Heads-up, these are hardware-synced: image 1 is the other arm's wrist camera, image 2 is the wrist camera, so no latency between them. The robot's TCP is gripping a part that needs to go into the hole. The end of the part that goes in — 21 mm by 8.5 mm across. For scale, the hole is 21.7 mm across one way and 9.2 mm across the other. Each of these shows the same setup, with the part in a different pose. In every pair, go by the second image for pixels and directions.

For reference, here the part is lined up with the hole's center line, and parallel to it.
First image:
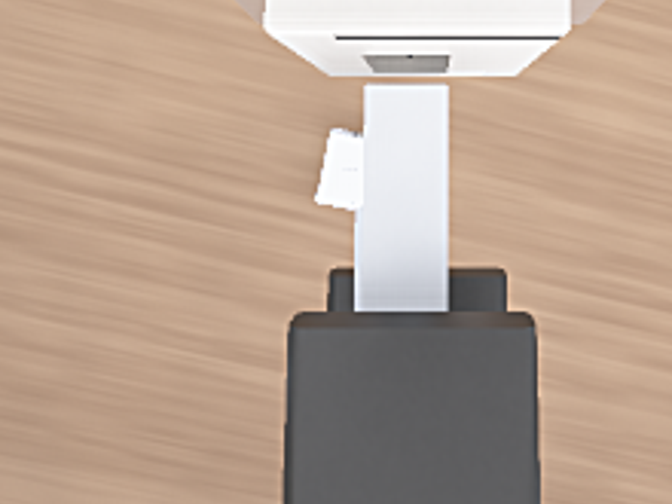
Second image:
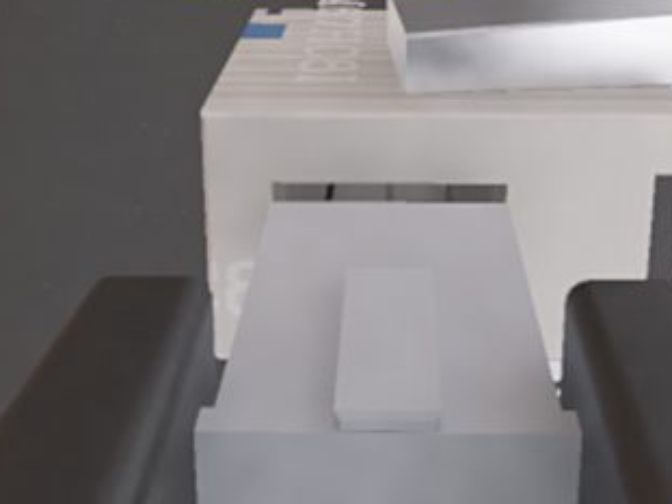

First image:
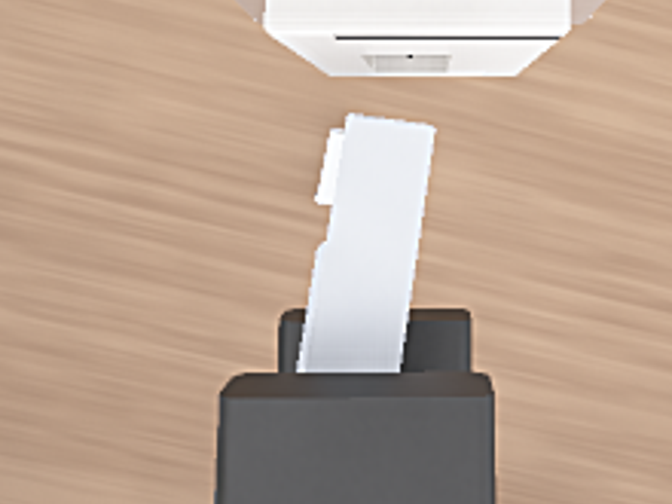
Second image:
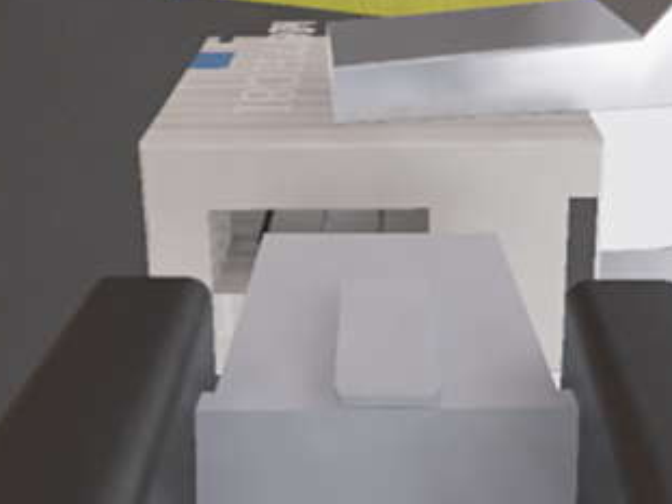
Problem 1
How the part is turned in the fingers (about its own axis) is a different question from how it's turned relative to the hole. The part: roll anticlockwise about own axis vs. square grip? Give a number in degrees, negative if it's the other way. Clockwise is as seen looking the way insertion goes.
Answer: 0
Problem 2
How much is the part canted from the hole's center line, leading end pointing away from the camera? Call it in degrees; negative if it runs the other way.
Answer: +9
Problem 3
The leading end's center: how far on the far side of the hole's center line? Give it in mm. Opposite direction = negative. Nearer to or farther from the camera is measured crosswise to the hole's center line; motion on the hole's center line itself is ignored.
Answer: -1.9

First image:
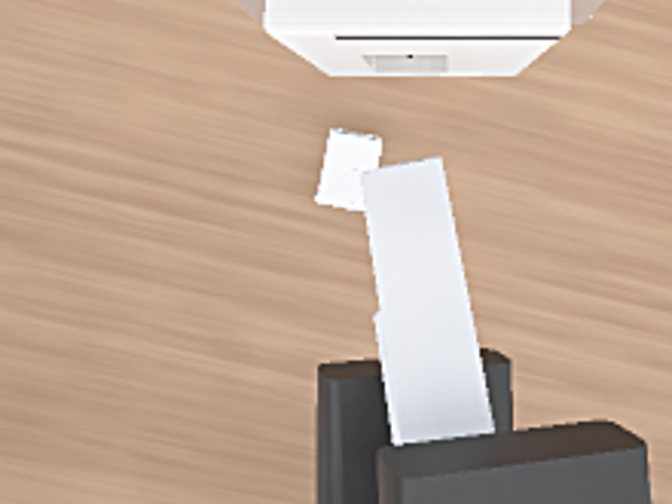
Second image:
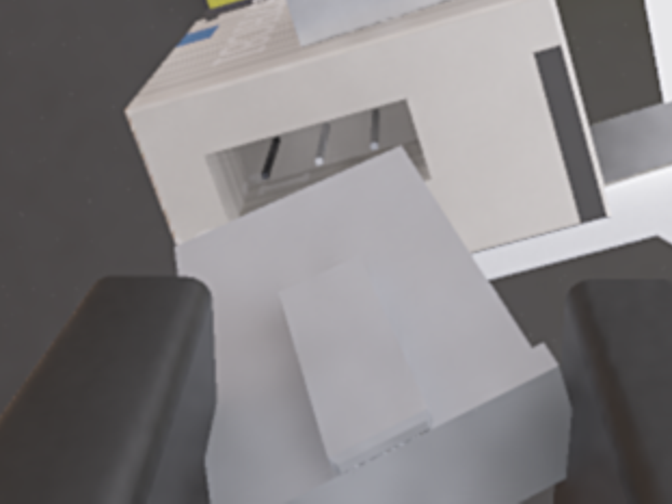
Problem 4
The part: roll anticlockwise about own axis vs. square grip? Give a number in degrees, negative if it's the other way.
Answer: +18
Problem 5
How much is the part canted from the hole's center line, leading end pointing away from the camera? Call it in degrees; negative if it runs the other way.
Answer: -2
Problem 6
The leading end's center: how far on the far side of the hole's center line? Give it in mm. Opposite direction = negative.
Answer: -0.1
